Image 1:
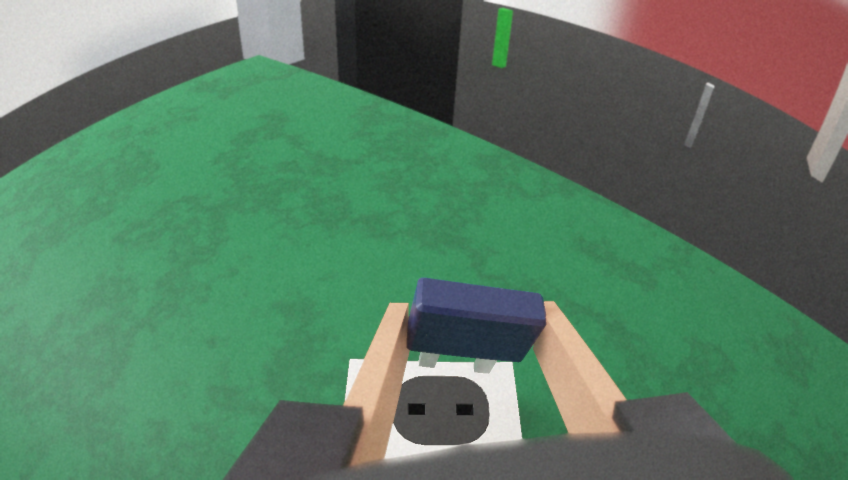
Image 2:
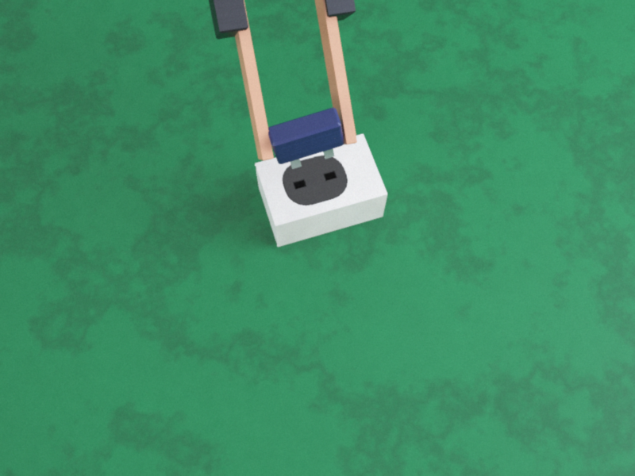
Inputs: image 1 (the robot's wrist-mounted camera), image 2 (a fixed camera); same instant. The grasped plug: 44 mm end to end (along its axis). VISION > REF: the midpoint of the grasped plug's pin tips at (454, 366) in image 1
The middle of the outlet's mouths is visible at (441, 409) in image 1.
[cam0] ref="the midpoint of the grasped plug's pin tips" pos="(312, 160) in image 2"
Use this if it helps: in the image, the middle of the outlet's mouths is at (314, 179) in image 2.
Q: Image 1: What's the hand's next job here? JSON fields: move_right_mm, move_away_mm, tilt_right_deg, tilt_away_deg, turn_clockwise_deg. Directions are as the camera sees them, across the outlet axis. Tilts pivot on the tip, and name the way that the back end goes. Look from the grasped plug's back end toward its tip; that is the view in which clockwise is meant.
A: {"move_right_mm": -1.9, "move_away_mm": -3.9, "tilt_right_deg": -7, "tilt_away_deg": -1, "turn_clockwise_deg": -2}
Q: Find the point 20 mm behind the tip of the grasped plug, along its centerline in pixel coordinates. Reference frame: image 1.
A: (466, 339)
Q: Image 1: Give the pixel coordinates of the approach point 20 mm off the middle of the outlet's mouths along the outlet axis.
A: (444, 390)
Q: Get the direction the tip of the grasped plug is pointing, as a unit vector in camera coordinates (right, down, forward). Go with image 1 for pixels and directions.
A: [-0.17, 0.71, 0.68]
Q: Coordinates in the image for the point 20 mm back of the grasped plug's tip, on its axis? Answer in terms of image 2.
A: (308, 145)
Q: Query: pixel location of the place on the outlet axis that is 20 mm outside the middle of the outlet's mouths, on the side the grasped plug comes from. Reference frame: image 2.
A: (315, 165)
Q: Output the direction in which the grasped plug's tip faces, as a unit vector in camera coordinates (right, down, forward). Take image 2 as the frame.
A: [0.12, 0.37, 0.92]
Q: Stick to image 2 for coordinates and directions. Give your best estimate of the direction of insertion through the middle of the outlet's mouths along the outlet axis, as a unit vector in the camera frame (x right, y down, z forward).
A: [0.00, 0.40, 0.92]
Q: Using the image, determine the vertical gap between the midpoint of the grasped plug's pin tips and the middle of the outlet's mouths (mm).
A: 33.9
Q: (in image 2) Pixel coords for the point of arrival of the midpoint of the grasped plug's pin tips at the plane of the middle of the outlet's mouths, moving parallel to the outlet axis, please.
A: (312, 185)
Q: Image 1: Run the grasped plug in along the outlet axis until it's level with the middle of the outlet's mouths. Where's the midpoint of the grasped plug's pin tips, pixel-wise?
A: (446, 402)
